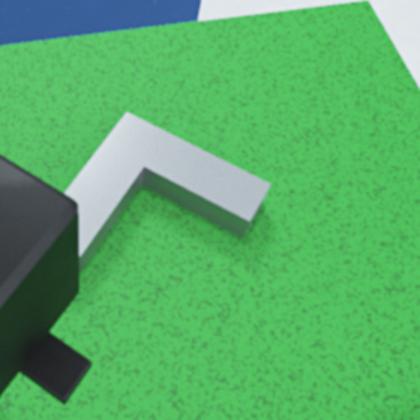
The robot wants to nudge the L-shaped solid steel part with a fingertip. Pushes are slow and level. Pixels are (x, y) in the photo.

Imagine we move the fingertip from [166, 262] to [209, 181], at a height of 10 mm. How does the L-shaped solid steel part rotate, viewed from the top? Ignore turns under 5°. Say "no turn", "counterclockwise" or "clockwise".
counterclockwise
